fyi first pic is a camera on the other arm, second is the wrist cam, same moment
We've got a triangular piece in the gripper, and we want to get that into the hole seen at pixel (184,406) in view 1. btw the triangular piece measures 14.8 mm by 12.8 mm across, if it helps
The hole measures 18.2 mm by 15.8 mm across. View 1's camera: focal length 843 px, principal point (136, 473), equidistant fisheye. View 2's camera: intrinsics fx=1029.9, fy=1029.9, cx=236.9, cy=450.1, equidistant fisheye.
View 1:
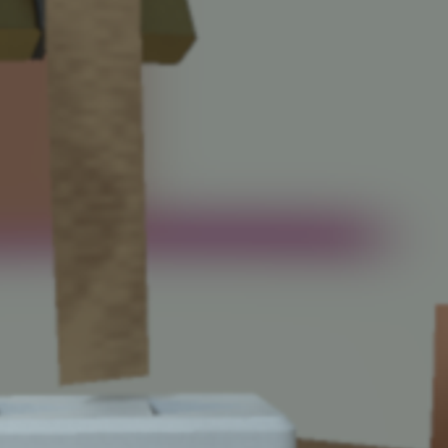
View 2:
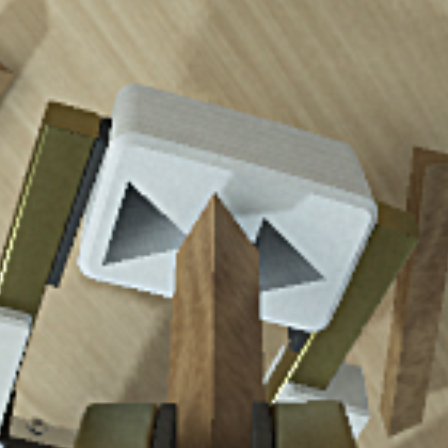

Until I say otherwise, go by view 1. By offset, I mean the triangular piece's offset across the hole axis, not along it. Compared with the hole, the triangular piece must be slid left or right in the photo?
Right
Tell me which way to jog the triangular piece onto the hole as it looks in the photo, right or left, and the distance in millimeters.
Right, 13.6 millimeters
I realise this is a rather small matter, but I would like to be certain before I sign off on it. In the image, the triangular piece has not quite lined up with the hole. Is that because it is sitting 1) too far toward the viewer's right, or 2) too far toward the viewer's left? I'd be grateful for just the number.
2
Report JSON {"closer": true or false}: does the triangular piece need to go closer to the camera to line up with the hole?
{"closer": true}
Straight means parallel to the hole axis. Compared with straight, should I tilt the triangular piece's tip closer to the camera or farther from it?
Closer to the camera.
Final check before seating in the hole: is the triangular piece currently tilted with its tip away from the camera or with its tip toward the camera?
It is tilted with its tip 5.9° away from the camera.
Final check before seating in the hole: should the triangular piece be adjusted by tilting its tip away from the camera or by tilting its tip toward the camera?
It should be adjusted by tilting its tip 5.9° toward the camera.
